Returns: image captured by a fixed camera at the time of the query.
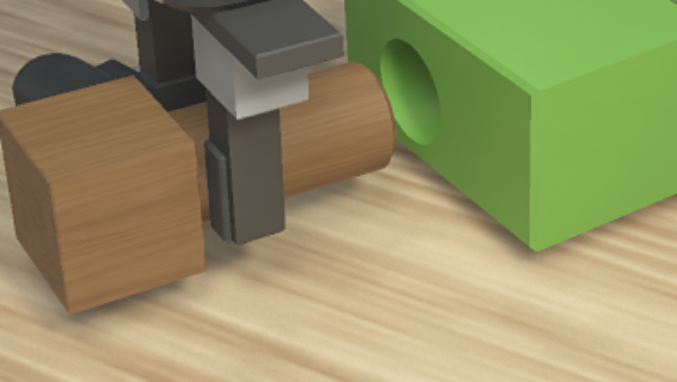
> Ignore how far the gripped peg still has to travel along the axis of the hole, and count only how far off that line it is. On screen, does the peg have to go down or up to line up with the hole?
Up
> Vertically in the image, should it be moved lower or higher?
Higher
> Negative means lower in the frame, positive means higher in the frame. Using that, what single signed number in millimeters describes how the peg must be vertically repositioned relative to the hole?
+2 mm
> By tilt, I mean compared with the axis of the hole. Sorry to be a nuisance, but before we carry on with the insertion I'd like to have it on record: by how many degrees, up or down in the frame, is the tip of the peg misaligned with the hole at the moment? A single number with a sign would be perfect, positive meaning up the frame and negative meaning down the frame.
-3°
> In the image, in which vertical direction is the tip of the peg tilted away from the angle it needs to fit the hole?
Down
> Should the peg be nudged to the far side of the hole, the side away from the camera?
Yes
